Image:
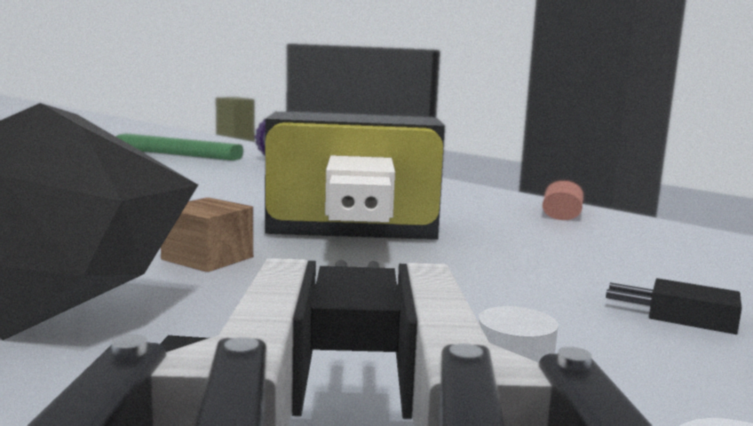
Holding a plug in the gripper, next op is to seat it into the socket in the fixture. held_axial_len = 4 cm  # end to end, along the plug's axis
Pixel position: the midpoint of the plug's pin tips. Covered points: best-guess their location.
x=357, y=266
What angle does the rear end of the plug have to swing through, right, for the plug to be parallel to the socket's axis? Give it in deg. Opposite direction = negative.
0
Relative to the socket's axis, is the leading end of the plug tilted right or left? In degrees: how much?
0 degrees
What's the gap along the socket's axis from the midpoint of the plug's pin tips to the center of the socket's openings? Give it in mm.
Unclear when looking along the axis: probably 53 to 79 mm. A look from the side would settle it.
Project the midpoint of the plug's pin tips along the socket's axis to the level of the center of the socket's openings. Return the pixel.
x=359, y=202
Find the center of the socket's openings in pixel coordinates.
x=359, y=202
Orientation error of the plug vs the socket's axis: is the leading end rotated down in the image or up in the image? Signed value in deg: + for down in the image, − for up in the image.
0
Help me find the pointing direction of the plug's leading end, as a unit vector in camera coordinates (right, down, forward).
[-0.02, -0.24, 0.97]
